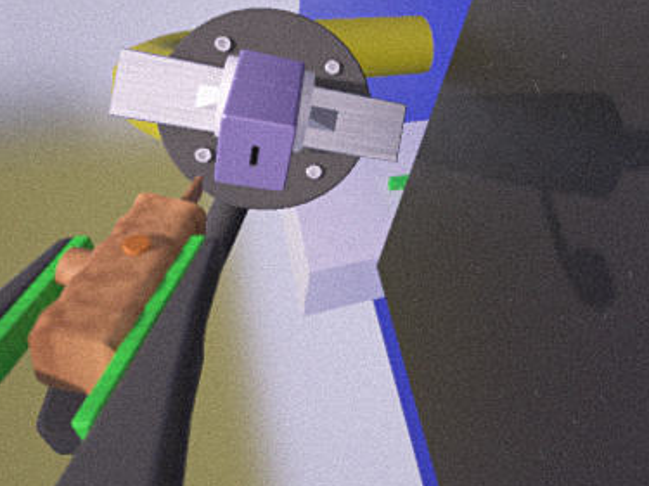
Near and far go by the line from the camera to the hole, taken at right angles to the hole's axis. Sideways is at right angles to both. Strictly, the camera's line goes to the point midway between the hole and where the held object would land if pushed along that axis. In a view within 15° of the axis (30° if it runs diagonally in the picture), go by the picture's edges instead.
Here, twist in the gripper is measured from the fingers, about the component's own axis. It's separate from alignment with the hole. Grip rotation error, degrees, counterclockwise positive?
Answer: -18°

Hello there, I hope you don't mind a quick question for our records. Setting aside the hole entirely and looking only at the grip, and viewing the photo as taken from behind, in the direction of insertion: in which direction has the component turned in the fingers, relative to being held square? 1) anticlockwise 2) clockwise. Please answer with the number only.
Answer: 2

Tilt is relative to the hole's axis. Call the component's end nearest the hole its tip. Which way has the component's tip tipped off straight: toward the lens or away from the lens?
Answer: Away from the lens, by 3°.

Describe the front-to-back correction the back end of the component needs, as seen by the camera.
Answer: Leaning away from the camera

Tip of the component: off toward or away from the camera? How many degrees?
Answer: Away, 3°

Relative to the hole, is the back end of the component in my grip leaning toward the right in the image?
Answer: No

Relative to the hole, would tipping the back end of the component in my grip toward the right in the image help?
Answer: Yes

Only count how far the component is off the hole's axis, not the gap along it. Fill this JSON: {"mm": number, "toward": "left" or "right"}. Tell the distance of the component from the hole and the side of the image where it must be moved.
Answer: {"mm": 8, "toward": "right"}

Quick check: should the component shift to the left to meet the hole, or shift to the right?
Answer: It should shift to the right.
